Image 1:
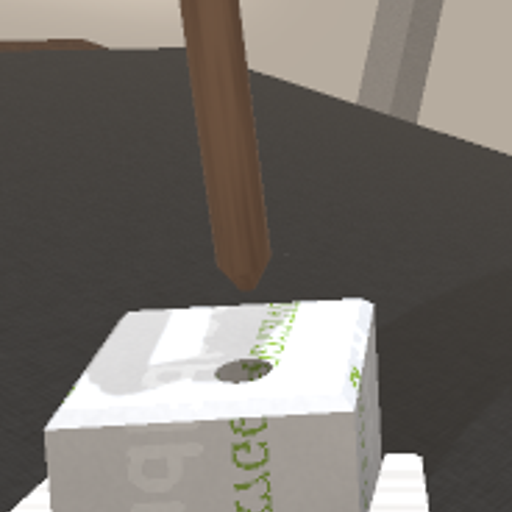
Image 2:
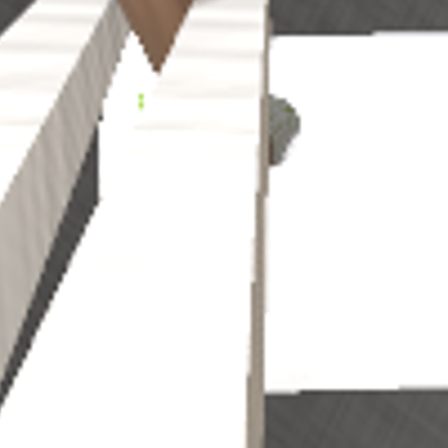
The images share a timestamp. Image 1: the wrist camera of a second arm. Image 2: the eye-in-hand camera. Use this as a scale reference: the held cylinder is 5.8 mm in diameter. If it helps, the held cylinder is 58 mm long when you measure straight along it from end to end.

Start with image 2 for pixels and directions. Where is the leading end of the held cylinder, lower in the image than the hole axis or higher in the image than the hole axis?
lower
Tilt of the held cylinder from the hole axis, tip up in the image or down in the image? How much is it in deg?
down, 11°
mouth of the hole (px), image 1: (243, 370)
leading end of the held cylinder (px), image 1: (247, 286)
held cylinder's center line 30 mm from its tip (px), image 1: (212, 27)
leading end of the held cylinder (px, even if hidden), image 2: (245, 168)
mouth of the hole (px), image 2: (267, 131)
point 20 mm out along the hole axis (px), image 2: (225, 106)
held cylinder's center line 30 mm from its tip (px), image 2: (189, 49)
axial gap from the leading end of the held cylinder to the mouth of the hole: 7.9 mm
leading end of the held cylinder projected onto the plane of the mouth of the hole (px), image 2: (261, 175)
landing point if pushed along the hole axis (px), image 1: (252, 356)
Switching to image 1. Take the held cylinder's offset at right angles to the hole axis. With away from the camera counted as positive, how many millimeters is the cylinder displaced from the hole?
3.4 mm
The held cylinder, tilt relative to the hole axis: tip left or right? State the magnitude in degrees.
right, 3°
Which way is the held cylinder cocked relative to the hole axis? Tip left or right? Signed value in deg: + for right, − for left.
+3
